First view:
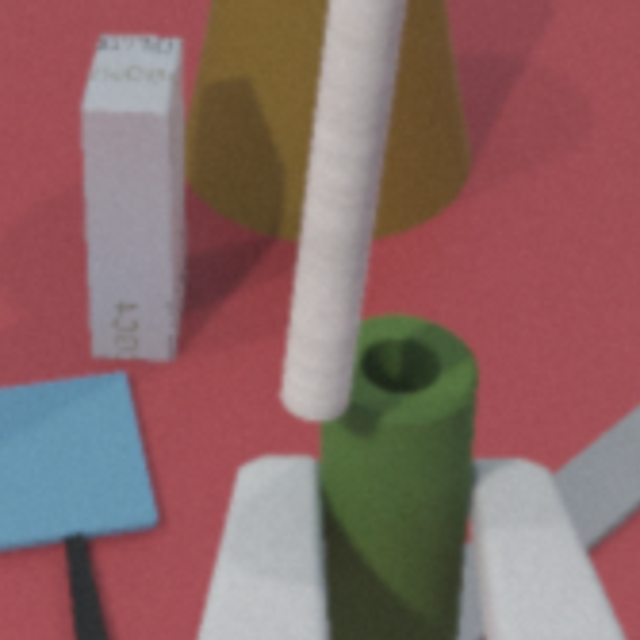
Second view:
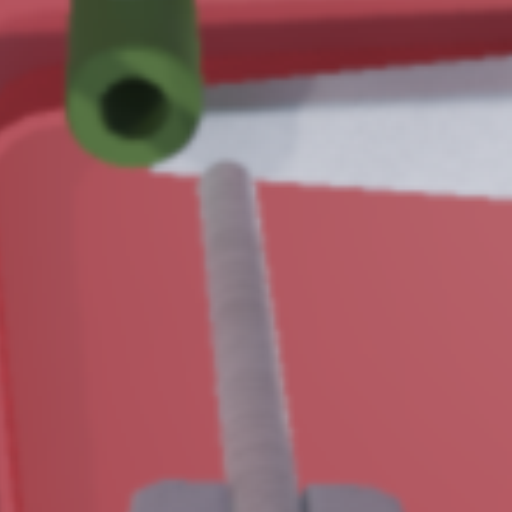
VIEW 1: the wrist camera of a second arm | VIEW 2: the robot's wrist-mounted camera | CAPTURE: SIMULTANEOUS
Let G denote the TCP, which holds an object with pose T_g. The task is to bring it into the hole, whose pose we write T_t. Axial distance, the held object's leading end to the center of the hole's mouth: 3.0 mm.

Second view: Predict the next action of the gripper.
Tilt the object's back end 5° to the far side, pivoting on its tip. Shift the object 7.1 mm left and 5.7 mm to the near side. Then guide it straight in.
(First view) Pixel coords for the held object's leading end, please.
(315, 396)
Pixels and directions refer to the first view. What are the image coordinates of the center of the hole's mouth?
(400, 363)
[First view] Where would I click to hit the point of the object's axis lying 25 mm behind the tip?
(355, 95)
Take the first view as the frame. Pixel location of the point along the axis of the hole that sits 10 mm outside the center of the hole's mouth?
(406, 252)
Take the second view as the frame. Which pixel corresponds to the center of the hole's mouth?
(133, 109)
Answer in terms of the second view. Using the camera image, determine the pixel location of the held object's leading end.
(226, 186)
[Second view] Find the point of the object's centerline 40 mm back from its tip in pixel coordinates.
(257, 449)
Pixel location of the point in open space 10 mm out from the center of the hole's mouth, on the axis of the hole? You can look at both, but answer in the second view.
(134, 170)
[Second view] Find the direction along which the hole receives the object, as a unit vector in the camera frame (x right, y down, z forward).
[0.00, -0.35, 0.94]
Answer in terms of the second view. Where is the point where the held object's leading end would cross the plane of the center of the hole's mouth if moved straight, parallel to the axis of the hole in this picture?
(224, 168)
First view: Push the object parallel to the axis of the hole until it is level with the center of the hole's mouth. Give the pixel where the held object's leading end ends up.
(314, 429)
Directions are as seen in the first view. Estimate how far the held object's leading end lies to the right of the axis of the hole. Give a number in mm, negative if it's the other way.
-5.8
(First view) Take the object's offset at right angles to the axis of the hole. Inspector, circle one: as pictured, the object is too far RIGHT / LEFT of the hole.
Left
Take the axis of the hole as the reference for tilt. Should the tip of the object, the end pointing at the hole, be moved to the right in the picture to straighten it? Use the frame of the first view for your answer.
Yes
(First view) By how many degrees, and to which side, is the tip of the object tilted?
5° to the left
